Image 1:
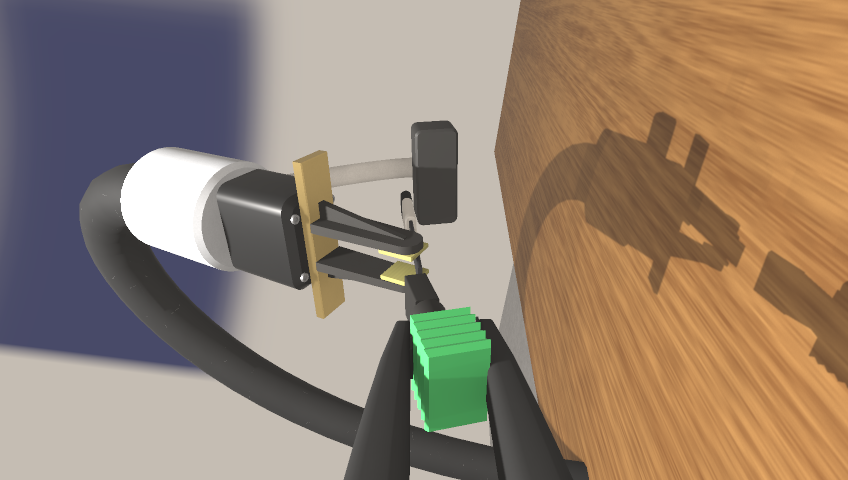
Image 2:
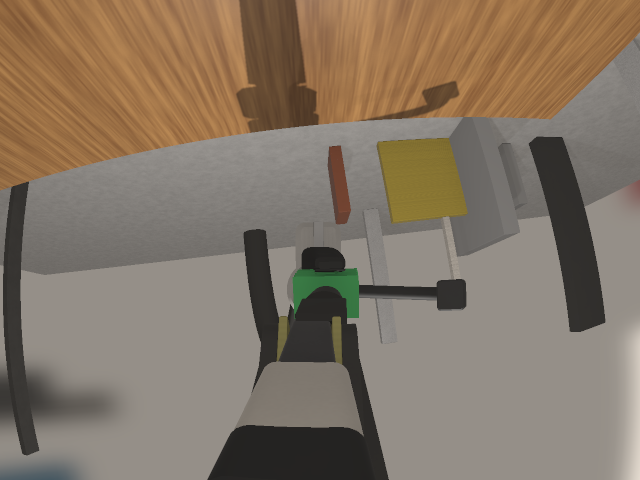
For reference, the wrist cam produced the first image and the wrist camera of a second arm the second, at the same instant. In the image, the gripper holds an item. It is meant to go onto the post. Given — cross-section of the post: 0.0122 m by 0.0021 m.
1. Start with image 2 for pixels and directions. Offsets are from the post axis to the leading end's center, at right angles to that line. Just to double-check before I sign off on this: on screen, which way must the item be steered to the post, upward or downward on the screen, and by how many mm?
Upward, 3.9 mm
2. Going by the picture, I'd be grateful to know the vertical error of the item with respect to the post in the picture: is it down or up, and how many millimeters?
Down, 3.9 mm
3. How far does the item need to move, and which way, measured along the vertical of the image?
3.9 mm toward the top
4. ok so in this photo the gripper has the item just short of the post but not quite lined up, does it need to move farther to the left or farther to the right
farther to the left
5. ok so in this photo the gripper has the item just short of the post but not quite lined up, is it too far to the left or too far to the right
too far to the right
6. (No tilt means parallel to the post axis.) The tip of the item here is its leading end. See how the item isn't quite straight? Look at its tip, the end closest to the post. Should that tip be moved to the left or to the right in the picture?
Right
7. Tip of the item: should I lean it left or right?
Right.
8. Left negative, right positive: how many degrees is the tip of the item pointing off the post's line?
-4°
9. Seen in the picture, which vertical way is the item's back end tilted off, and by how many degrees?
Up, 8°
